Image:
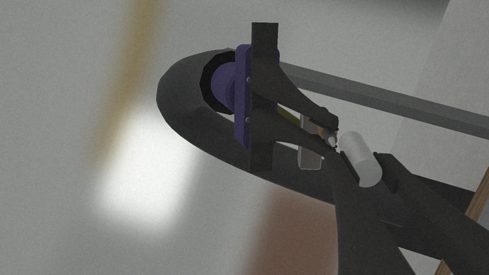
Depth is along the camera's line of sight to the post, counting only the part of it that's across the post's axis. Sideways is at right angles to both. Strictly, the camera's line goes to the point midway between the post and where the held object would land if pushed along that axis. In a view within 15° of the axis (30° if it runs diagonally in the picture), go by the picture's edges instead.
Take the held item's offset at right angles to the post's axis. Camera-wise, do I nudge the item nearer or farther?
farther
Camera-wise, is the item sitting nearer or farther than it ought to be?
nearer
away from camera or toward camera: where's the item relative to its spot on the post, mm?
toward camera, 6.0 mm
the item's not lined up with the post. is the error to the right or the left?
to the right
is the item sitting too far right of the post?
yes
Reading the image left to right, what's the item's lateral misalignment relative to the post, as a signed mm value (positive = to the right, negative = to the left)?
+8.3 mm
